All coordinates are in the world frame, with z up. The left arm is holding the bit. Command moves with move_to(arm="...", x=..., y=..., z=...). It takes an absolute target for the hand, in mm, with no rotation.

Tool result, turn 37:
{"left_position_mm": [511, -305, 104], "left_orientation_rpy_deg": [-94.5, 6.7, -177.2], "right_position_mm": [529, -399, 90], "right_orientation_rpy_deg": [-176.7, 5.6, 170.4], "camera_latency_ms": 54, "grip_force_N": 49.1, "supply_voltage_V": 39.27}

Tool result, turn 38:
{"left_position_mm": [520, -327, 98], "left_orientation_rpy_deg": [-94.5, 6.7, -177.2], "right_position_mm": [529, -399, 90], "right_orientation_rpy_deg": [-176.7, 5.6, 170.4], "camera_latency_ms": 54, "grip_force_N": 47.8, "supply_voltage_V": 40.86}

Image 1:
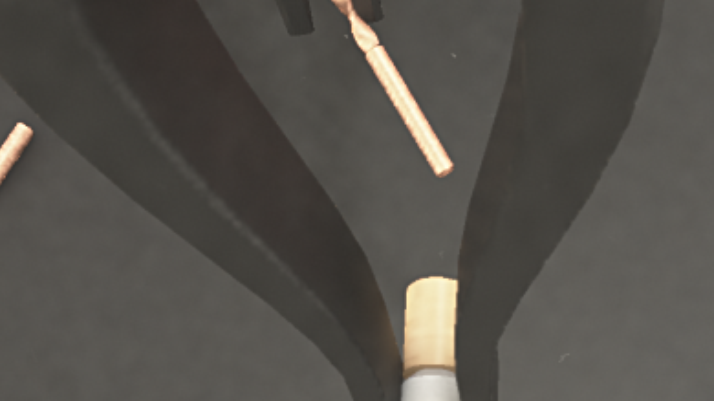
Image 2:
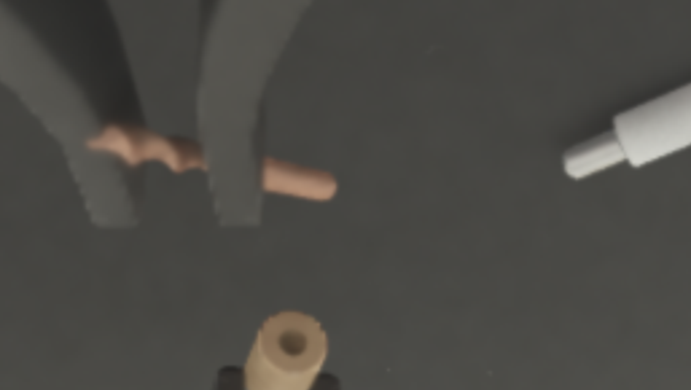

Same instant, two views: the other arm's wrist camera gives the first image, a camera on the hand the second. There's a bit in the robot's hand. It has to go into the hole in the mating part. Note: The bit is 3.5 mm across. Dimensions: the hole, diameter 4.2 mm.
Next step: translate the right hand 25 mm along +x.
move_to(arm="right", x=554, y=-399, z=90)
